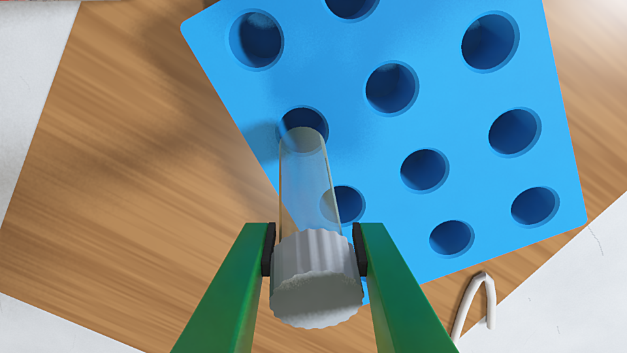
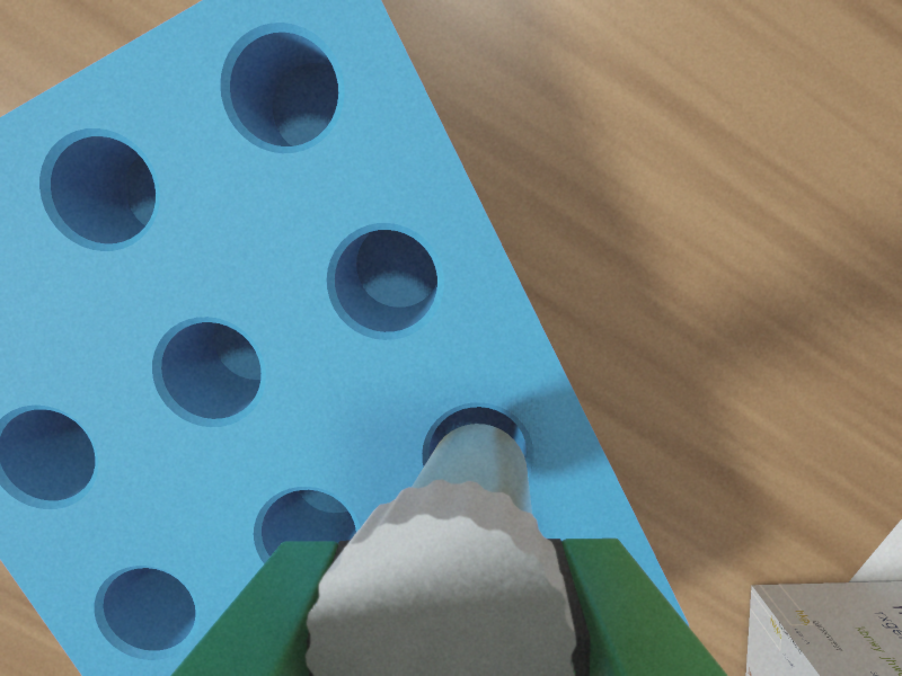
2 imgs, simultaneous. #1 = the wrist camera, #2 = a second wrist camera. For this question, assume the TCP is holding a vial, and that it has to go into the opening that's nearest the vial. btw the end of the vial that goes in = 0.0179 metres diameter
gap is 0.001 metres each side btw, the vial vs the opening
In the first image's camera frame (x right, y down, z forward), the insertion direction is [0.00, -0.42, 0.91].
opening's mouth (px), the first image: [302, 131]
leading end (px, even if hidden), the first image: [301, 145]
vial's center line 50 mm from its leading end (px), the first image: [310, 238]
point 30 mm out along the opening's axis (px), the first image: [299, 158]
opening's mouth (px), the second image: [477, 456]
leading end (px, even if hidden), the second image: [478, 471]
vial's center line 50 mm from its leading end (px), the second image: [457, 564]
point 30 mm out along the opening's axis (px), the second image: [483, 526]
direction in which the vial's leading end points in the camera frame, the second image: [0.09, -0.01, 1.00]
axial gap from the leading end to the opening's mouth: 12.1 mm
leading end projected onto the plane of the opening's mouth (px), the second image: [476, 447]
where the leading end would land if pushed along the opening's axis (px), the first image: [302, 135]

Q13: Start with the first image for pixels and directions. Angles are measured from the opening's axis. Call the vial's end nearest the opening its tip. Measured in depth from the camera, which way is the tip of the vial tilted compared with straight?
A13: Toward the camera

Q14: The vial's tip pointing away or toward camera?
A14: toward

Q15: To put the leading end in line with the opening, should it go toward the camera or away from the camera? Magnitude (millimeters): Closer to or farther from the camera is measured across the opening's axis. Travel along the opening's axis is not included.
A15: toward, 1.8 mm

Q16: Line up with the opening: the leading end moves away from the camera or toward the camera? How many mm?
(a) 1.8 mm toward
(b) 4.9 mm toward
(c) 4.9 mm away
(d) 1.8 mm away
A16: a

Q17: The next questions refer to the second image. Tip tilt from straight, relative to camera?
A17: 11.5° away from the camera.

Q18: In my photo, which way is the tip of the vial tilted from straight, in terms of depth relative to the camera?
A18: Away from the camera
